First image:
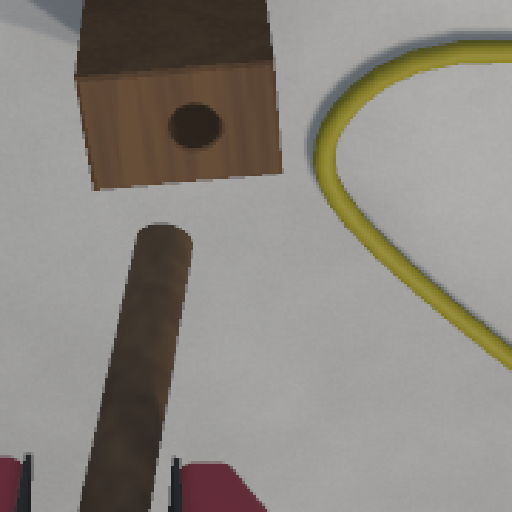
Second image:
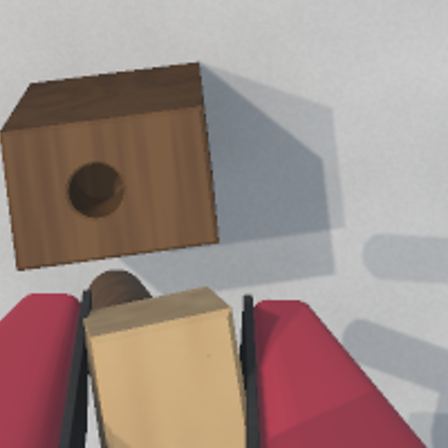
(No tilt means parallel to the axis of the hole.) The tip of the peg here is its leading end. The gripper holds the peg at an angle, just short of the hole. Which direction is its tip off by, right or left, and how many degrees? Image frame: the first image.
Right, 8 degrees
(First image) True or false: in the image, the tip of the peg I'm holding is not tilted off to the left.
True
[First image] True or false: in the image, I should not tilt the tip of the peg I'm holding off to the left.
False
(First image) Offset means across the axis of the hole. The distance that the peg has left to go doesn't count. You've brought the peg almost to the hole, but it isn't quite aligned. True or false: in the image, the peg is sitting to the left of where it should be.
True
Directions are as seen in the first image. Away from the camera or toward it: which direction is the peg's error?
Toward the camera.
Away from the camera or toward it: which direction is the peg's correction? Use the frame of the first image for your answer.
Away from the camera.
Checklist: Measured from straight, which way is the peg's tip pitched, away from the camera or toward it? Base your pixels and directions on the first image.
The tip is pitched 10° toward the camera.
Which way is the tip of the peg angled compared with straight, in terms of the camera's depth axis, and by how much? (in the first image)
Toward the camera, 10°
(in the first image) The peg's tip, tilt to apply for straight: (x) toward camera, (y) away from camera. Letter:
y
